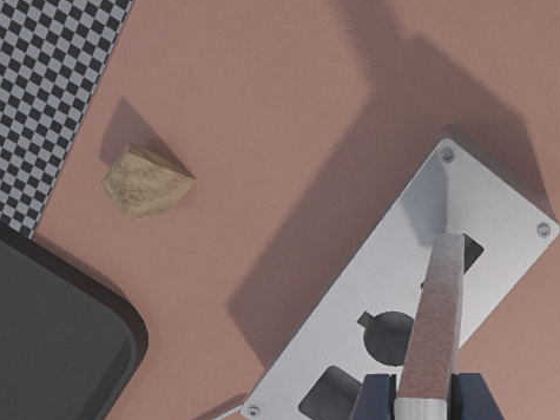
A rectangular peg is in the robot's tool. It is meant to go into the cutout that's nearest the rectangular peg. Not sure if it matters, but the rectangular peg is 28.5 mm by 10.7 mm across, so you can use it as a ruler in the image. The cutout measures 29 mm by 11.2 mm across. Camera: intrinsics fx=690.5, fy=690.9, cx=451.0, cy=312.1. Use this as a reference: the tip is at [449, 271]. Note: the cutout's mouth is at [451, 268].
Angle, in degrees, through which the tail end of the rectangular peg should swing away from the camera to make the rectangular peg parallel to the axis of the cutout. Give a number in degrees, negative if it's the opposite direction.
0
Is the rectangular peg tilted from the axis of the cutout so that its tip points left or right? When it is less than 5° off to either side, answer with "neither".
neither
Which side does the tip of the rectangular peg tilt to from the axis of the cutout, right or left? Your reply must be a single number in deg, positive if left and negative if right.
-1
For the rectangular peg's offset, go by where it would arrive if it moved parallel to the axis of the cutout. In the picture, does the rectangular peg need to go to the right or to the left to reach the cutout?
It needs to go to the right.
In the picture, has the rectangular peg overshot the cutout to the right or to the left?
It has overshot to the left.
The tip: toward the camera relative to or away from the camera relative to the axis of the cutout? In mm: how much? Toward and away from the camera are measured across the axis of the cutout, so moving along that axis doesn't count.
Toward, 6 mm
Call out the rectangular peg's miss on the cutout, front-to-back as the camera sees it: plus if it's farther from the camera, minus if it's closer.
-6 mm
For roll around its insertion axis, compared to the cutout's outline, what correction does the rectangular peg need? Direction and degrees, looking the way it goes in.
Clockwise 36°
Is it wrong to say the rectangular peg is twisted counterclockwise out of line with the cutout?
No
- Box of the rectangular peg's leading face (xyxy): [434, 233, 464, 307]
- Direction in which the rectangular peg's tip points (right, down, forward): [0.05, -0.39, 0.92]
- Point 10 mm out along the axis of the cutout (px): [451, 276]
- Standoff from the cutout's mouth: 20 mm
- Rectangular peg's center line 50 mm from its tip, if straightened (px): [444, 326]
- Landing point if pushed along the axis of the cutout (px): [450, 254]
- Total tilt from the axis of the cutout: 1°
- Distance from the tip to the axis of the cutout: 6 mm
